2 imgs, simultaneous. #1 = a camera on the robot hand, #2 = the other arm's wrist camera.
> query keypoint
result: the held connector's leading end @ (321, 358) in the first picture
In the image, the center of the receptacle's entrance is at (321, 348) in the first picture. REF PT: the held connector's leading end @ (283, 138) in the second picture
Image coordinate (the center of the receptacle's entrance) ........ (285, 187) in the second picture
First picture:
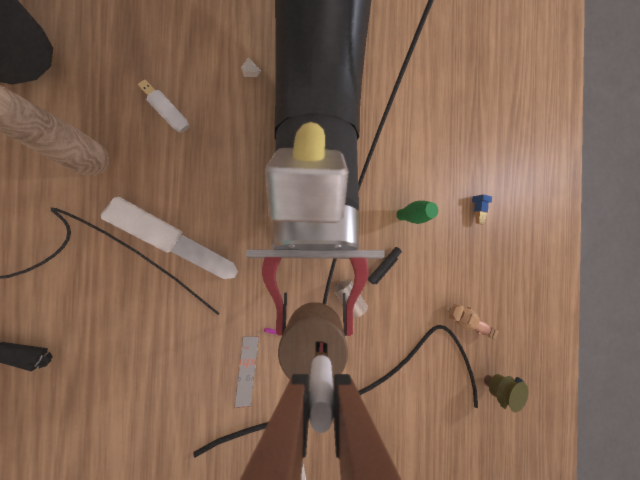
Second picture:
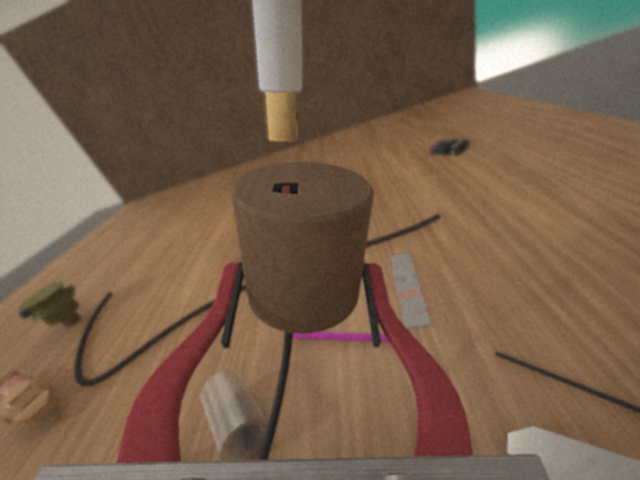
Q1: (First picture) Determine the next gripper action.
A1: It's lined up and straight, so guide it straight in.
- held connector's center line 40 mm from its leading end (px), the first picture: (321, 403)
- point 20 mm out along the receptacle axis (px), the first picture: (321, 363)
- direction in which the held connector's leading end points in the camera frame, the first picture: [0.01, 0.03, 1.00]
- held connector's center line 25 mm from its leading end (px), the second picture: (278, 24)
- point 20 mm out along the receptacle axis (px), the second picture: (282, 117)
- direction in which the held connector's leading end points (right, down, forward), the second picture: [-0.03, 0.83, 0.56]
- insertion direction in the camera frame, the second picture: [-0.03, 0.83, 0.56]
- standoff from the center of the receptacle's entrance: 15 mm
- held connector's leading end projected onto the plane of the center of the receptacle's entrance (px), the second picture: (285, 187)
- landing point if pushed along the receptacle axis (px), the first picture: (321, 348)
